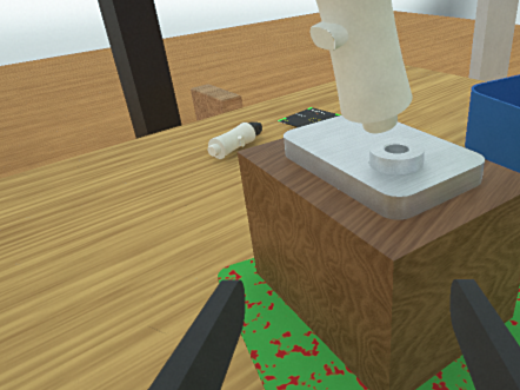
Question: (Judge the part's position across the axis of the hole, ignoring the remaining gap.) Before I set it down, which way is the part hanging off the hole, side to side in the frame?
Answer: Left
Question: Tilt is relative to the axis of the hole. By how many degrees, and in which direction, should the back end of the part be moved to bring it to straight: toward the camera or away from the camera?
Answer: 11°, away from the camera
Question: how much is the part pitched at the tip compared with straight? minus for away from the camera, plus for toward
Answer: -11°
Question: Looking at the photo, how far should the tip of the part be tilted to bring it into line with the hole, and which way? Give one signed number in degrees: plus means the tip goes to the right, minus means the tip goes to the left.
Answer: -11°
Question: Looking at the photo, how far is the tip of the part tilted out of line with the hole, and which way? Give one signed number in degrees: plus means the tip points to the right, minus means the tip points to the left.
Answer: 11°
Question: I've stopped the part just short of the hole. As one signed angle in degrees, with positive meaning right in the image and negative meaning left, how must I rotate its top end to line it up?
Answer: 11°
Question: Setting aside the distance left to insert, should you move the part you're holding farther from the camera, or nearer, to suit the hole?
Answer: Farther
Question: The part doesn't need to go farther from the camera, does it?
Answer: Yes, it does.
